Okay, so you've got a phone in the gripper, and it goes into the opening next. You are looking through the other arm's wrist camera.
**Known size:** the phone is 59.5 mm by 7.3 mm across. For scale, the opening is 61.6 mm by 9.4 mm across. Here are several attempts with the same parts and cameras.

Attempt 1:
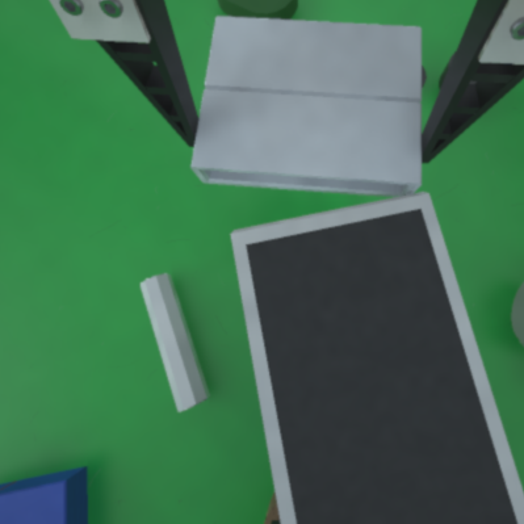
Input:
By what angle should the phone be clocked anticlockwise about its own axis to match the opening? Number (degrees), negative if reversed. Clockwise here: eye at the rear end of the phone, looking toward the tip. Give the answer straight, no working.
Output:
3
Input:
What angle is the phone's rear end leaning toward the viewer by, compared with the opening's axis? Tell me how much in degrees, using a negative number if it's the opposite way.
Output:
-1
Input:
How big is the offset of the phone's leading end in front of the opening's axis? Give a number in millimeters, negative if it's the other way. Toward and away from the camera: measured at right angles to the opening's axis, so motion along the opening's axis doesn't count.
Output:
-1
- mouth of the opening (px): (304, 183)
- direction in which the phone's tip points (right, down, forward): [-0.21, -0.95, 0.24]

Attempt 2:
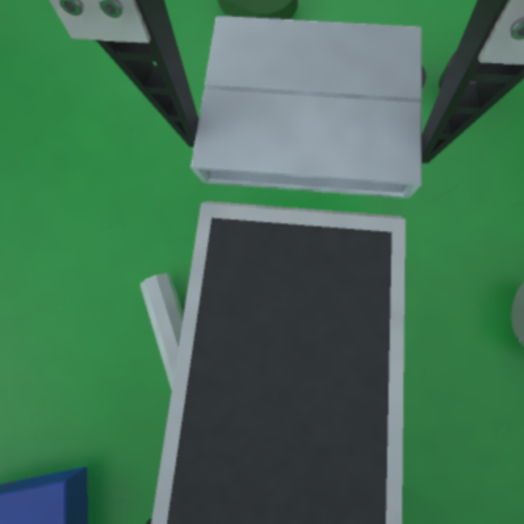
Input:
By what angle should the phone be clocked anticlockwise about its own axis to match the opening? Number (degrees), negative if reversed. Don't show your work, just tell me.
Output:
0
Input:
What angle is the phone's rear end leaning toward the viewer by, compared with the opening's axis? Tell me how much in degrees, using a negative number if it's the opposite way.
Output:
0
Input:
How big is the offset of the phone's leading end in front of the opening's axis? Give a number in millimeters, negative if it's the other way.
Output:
0
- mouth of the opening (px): (304, 183)
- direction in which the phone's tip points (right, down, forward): [0.09, -0.96, 0.25]

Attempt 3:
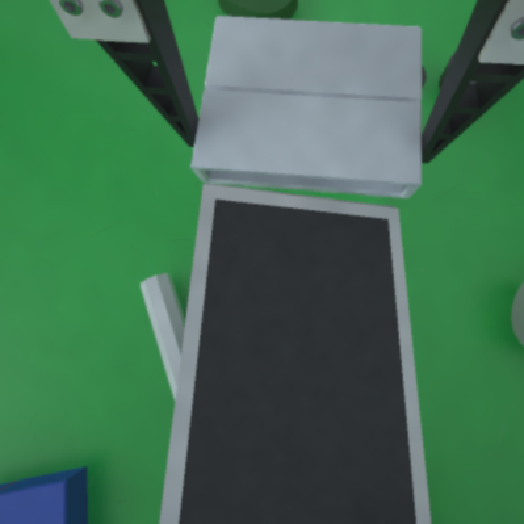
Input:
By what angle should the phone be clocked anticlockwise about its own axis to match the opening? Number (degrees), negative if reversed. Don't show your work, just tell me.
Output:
15
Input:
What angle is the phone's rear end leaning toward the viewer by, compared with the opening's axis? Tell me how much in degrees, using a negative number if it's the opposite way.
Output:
9
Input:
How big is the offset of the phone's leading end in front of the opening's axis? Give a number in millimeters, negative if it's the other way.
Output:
0
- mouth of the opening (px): (304, 183)
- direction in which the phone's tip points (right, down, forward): [0.02, -0.92, 0.40]
